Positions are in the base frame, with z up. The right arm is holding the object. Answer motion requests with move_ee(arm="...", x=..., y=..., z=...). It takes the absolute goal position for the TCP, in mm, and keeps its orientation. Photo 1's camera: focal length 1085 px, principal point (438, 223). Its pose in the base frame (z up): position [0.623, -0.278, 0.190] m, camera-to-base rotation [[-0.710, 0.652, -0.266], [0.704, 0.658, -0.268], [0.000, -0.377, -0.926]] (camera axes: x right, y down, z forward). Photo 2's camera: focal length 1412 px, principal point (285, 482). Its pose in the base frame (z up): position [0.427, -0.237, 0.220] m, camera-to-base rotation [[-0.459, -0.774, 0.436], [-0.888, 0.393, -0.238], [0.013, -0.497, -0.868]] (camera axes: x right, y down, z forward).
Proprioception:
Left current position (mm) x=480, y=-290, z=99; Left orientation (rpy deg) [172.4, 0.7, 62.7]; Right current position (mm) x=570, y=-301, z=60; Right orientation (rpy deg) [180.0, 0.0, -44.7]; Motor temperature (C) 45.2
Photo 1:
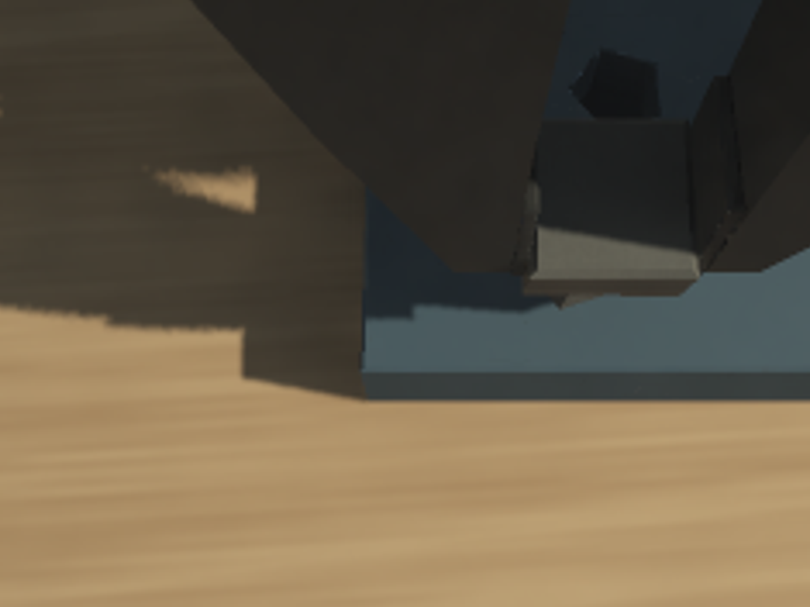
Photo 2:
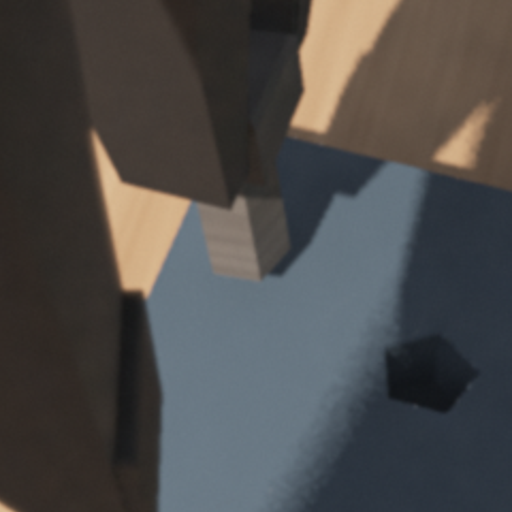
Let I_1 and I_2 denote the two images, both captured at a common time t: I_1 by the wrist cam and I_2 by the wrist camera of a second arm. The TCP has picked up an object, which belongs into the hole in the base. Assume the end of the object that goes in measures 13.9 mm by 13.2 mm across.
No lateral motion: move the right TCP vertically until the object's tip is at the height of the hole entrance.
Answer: move_ee(arm="right", x=570, y=-301, z=54)
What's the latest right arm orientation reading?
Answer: [180.0, 0.0, -44.7]
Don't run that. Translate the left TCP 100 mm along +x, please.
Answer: move_ee(arm="left", x=580, y=-290, z=99)
